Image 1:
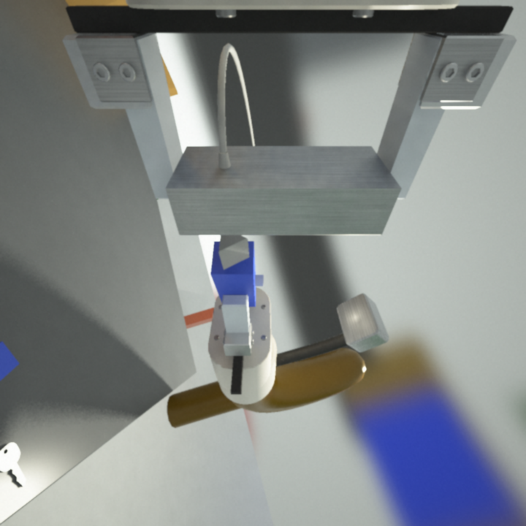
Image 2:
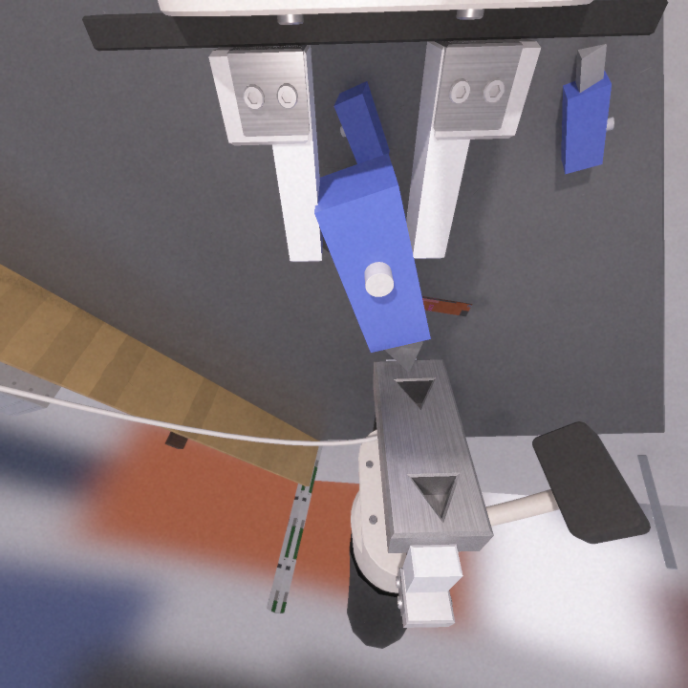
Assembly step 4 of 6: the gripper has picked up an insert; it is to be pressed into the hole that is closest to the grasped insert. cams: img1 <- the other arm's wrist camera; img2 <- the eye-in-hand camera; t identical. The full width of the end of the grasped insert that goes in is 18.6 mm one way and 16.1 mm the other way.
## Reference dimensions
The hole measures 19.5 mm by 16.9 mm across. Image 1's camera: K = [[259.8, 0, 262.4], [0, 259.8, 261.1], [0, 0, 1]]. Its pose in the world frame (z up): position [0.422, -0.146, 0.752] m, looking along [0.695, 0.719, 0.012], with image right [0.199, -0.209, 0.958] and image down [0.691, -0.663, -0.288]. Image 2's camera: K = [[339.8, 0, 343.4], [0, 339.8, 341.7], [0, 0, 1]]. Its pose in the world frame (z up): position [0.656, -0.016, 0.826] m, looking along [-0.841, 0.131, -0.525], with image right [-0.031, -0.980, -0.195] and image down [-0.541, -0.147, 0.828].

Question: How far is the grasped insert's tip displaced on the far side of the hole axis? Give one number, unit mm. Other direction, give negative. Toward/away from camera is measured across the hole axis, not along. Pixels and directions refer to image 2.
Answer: 1.2
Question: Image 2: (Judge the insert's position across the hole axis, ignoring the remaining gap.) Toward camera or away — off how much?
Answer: 1.2 mm away from the camera.
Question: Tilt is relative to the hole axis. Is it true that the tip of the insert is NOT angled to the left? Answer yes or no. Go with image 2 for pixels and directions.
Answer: yes
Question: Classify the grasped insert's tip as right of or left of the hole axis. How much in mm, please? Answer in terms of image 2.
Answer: left, 7.6 mm
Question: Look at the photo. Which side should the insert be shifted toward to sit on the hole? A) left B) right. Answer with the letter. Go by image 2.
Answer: B
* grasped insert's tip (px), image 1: [229, 238]
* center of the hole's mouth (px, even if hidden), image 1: [229, 213]
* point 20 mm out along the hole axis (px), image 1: [233, 243]
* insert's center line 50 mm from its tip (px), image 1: [236, 275]
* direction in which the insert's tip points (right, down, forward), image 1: [0.00, -0.48, -0.88]
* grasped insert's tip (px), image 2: [405, 356]
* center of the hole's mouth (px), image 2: [416, 388]
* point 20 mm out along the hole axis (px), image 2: [421, 363]
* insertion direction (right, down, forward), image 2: [0.05, 0.70, 0.72]
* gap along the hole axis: 22.3 mm
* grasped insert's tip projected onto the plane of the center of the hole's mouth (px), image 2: [402, 384]
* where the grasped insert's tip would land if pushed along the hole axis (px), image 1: [225, 205]
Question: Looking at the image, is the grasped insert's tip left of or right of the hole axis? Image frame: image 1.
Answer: left
